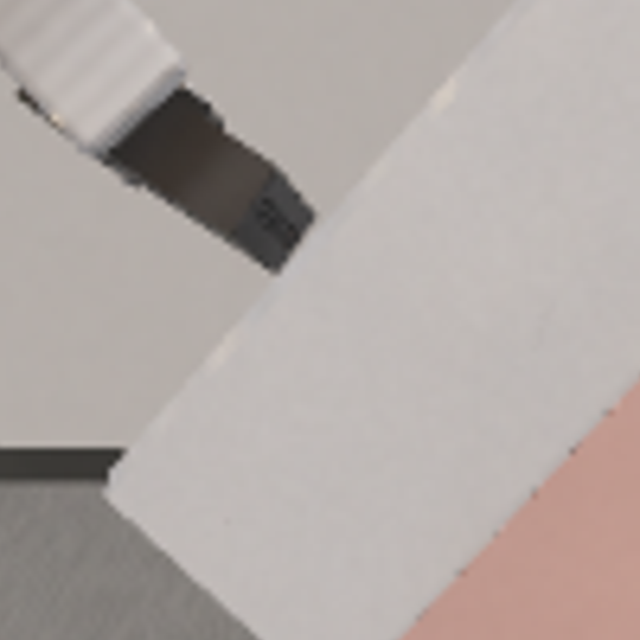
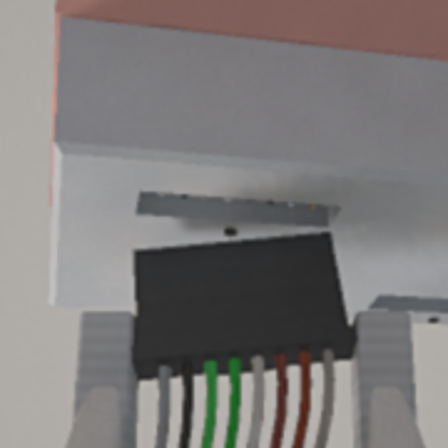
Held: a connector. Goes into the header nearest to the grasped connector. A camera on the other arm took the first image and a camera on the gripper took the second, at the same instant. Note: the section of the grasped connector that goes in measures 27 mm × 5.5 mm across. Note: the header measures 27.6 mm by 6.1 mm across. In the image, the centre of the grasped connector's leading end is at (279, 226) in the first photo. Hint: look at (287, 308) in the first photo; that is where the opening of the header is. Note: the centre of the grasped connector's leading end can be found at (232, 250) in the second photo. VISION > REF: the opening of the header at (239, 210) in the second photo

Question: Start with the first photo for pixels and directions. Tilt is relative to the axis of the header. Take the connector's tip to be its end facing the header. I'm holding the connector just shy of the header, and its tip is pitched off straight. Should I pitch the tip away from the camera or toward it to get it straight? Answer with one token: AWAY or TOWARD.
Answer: AWAY

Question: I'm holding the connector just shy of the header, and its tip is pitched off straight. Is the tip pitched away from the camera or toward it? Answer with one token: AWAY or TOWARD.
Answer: TOWARD

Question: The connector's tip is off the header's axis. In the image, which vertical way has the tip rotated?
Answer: Up

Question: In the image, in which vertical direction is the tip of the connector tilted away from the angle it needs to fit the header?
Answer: Up

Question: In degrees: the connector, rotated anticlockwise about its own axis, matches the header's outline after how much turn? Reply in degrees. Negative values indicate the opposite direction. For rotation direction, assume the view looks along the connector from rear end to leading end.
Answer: -12

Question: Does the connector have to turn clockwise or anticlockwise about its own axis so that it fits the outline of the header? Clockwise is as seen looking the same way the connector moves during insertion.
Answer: clockwise

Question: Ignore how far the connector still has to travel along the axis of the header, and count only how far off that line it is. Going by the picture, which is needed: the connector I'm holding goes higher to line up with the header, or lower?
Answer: lower

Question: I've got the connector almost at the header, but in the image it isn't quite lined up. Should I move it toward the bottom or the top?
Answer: bottom

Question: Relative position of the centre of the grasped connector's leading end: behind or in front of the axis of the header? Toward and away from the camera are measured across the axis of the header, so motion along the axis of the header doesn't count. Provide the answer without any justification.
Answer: in front
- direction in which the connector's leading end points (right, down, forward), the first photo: [0.81, 0.55, -0.20]
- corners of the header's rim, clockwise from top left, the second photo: (139, 190), (342, 206), (329, 228), (134, 214)
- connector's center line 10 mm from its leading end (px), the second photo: (240, 312)
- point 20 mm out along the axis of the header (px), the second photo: (245, 347)
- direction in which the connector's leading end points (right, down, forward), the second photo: [-0.11, -0.85, 0.51]
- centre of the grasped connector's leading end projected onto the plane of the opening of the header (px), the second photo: (231, 224)
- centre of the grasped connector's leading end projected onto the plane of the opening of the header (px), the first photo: (323, 265)

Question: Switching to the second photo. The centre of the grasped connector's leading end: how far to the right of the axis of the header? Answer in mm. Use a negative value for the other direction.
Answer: -1.1

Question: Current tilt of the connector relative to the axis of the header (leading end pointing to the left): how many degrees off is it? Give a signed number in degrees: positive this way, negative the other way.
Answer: 4

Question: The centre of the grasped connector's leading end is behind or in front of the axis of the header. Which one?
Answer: behind

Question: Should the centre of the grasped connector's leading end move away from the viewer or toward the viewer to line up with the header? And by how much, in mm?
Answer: 3.8 mm toward
